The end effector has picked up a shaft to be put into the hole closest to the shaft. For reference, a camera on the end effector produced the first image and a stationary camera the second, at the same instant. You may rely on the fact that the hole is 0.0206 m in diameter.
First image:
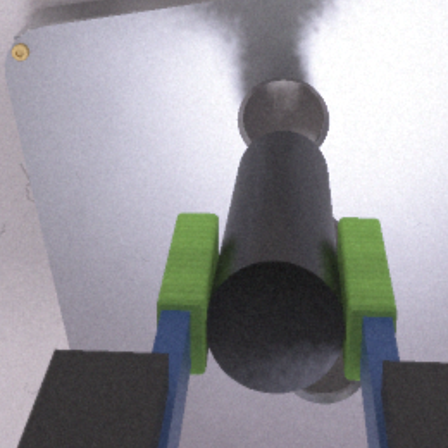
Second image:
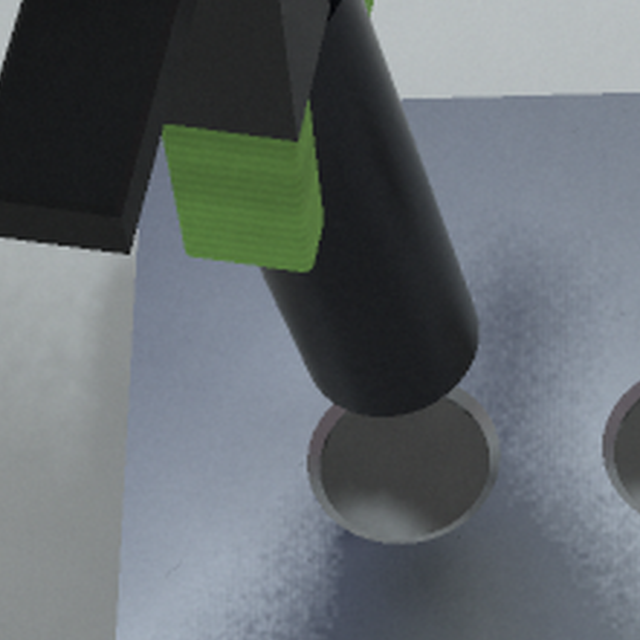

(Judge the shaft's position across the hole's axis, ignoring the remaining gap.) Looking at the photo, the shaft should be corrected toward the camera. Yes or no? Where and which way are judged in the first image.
Yes
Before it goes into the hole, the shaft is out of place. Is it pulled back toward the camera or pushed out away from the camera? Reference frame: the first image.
Pushed out
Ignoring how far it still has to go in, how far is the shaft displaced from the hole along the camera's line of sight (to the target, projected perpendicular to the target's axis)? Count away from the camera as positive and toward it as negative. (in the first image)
+1 mm
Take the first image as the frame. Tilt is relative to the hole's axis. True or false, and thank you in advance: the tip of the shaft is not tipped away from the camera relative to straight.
False
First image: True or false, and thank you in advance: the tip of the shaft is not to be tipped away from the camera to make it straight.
True
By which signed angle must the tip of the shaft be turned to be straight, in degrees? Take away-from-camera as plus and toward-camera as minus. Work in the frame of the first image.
-7.0°
